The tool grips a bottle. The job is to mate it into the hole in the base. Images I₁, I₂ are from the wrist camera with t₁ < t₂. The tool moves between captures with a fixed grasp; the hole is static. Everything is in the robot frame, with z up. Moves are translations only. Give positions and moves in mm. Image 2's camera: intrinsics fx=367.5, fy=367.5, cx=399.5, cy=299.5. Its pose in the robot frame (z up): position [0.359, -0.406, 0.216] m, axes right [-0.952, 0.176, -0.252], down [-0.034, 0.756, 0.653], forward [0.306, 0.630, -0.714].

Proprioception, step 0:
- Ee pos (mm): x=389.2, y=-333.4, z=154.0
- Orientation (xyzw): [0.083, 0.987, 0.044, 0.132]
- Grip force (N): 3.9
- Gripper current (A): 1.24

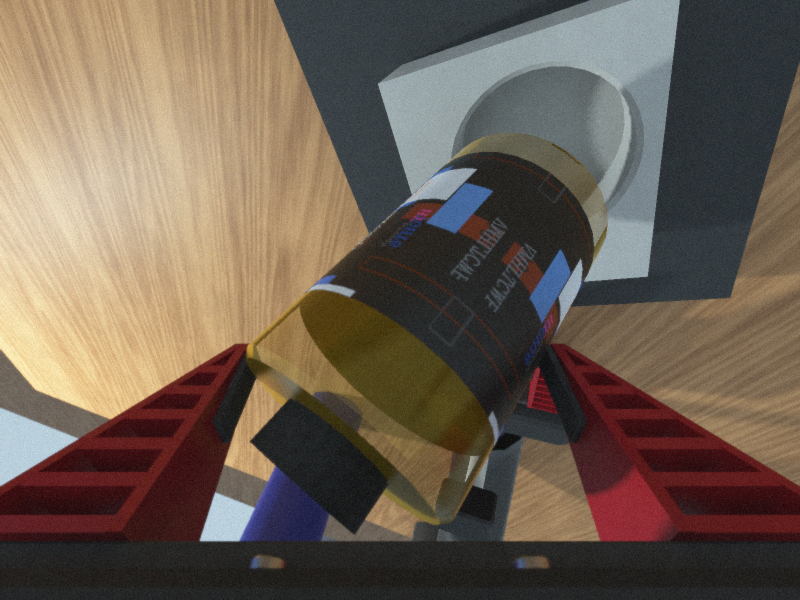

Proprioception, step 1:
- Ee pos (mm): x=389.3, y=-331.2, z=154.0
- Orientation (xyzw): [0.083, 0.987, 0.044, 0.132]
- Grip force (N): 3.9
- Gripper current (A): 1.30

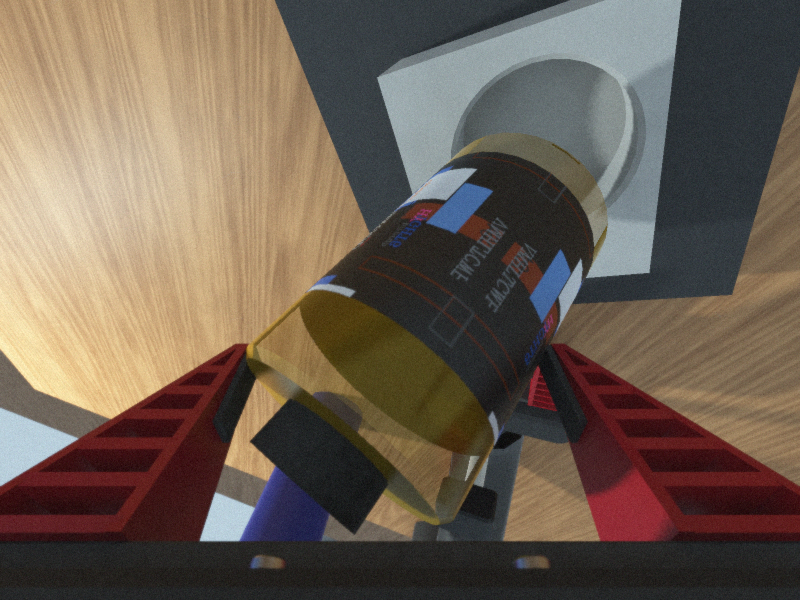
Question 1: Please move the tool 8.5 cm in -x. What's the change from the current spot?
x=-85.0, y=0.0, z=0.0
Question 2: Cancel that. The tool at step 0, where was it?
x=389.2, y=-333.4, z=154.0
